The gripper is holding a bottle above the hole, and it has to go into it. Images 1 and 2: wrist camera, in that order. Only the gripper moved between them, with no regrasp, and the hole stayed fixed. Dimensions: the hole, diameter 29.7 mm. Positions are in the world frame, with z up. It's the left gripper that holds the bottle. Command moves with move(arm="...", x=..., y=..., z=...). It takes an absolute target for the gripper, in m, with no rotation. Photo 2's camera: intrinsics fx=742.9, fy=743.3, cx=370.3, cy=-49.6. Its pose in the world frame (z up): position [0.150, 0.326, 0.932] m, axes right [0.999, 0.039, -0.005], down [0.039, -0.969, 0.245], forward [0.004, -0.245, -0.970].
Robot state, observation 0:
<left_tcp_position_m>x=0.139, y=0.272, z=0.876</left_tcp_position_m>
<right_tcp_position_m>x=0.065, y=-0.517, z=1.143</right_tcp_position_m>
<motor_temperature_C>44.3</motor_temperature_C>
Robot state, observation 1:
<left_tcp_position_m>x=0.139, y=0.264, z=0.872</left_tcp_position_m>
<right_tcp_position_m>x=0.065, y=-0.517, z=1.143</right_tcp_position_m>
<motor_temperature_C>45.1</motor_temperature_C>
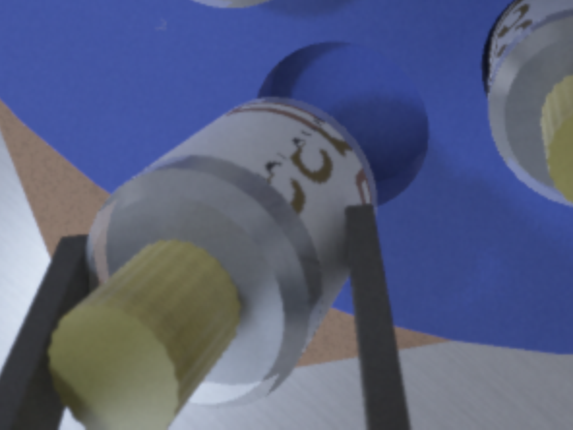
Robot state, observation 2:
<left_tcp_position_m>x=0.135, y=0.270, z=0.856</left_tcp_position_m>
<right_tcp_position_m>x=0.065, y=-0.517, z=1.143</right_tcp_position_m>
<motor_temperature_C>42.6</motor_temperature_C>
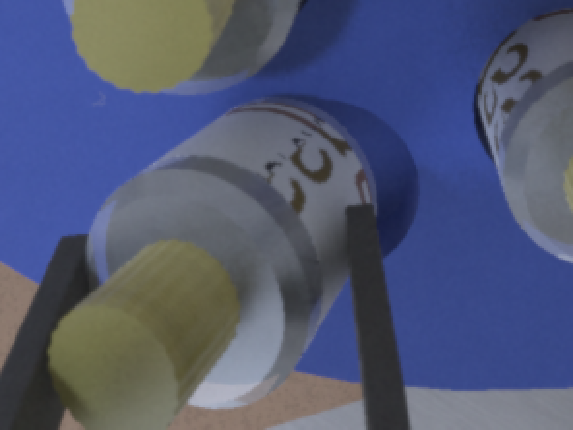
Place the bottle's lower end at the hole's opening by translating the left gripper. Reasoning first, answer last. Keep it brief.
Now at x=0.135, y=0.270, z=0.856
Move by x=0.004, y=-0.003, z=-0.004
x: 0.135 + 0.004 = 0.139
y: 0.270 - 0.003 = 0.267
z: 0.856 - 0.004 = 0.852
So: move(arm="left", x=0.139, y=0.267, z=0.852)
